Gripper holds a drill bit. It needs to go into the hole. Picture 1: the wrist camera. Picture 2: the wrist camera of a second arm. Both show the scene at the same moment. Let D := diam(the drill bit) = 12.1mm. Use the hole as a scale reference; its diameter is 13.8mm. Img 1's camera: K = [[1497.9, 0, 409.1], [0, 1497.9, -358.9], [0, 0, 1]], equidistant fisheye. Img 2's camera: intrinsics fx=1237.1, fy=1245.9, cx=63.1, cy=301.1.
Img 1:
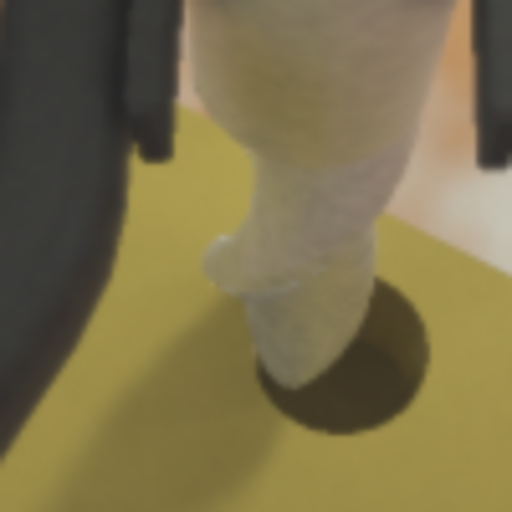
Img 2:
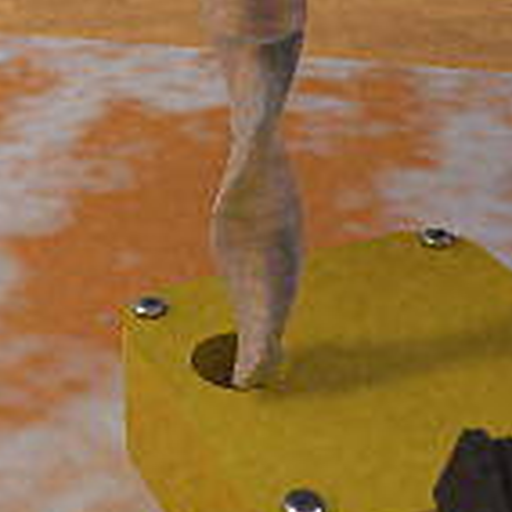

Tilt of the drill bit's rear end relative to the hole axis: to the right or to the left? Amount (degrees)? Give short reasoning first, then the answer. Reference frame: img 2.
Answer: Bottom at (258, 364)
30 mm back along its center line: (256, 160)
If it were straight, that would be at (266, 163)
The difference has a component of 10.4 px to the left
At about 8.27 px/mm, that's 10.4 / 8.27 = 1.3 mm
Its rear end leans asin(1.3 / 30) = 2° that way, so its bottom points to the right
Answer: left, 2°
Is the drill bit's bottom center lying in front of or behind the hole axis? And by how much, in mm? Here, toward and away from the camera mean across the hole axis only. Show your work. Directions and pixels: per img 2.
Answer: Img 2: bottom at (258, 364), hole at (240, 360)
Img 1: bottom at (283, 315), hole at (340, 350)
Let g be the gap along the axis, d the offset away from img 2's camera, and s the offset to the right in img 2
s ≈ 2.5 mm
In img 2 it looks -0.5 mm out along the axis: 0.82 g + 0.58 d = -0.5
In img 1 it looks 2.5 mm out along the axis: 0.25 g - 0.77 d - 0.58 s = 2.5
Solving: g = 2.5 mm, d = -4.3 mm
Answer: in front, 4.3 mm
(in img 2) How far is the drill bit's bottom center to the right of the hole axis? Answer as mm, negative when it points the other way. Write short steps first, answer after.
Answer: Bottom at (258, 364), hole at (240, 360)
Gap along the axis ≈ 2.4 mm
Pushed straight in, it lands at (257, 379)
Its miss has a component of 18.1 px to the right
Scale that way ≈ 7.34 px/mm
Offset = 18.1 / 7.34 = 2.5 mm
Answer: 2.5
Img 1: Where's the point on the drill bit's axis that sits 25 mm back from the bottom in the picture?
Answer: (295, 208)
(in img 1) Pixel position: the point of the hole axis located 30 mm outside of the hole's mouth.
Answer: (348, 229)
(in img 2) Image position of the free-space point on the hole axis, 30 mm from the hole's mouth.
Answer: (246, 164)
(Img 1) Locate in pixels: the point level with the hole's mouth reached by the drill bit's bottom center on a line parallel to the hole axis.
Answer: (283, 323)
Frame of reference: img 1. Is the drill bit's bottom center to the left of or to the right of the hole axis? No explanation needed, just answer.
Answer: left
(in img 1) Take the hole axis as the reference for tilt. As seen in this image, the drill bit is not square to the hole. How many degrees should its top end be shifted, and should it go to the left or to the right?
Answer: 3 degrees, to the left
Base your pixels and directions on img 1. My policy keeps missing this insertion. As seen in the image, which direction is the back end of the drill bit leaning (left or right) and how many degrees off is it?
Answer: Right, 3 degrees
